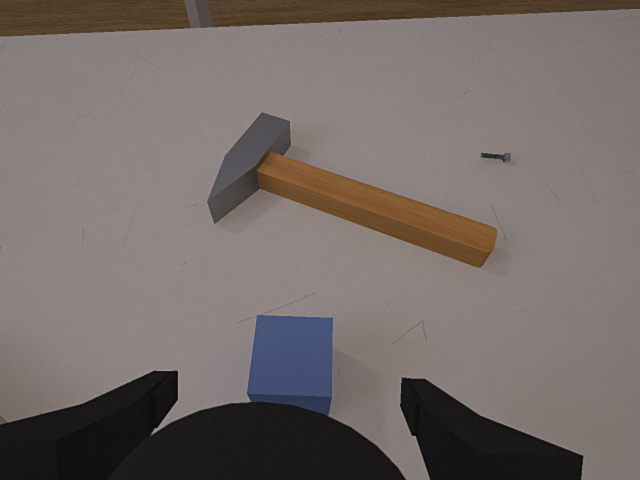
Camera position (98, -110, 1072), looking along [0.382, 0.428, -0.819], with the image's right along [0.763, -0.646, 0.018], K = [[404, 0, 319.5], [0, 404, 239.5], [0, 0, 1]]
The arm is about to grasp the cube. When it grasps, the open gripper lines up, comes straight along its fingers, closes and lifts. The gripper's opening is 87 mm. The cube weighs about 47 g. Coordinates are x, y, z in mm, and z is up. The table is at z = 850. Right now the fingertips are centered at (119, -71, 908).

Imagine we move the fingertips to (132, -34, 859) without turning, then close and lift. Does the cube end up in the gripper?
Yes.

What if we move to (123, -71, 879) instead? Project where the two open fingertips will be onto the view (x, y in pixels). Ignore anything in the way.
(204, 396) and (395, 402)

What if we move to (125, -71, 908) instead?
(191, 375) and (410, 381)

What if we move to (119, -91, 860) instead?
(227, 448) and (413, 453)

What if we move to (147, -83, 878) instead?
(261, 383) and (448, 389)

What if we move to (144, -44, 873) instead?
(214, 332) and (383, 337)

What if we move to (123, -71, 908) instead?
(187, 378) and (407, 384)

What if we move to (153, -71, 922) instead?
(246, 318) and (466, 325)
